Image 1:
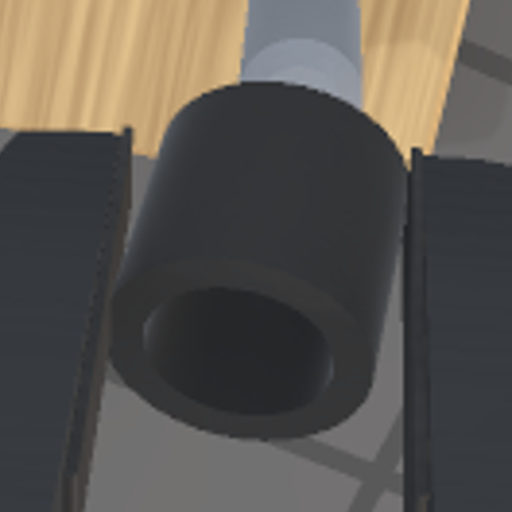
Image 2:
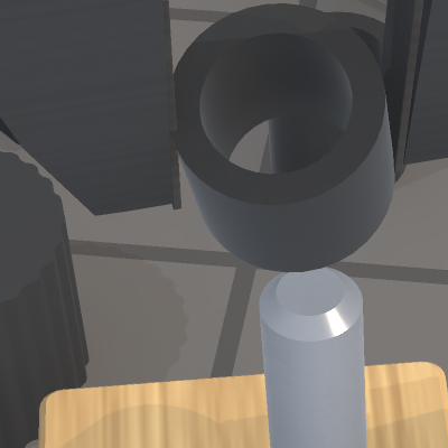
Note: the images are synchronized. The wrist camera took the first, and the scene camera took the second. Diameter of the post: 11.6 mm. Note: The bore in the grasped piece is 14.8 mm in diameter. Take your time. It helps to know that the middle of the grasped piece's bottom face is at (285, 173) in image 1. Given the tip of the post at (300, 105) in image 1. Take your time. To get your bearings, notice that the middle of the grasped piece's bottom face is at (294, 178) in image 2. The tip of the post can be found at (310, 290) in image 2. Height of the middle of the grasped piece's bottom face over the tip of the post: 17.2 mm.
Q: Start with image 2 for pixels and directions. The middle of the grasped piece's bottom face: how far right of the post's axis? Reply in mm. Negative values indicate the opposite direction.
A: -1.0
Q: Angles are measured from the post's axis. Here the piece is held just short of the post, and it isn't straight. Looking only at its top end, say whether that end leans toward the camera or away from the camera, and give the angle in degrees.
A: Toward the camera, 25°
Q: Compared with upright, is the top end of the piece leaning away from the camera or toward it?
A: toward
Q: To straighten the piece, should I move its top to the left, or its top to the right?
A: Top to the right
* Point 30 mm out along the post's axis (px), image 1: (294, 238)
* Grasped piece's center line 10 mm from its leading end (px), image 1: (262, 260)
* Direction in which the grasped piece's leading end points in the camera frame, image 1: [0.12, -0.67, 0.73]
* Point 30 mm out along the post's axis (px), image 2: (299, 86)
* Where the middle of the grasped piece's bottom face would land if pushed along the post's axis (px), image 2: (301, 290)
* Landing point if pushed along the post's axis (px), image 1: (289, 102)
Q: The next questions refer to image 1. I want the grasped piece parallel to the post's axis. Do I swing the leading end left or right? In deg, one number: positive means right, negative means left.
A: -8
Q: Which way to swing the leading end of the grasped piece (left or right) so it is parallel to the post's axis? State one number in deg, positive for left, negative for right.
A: 8
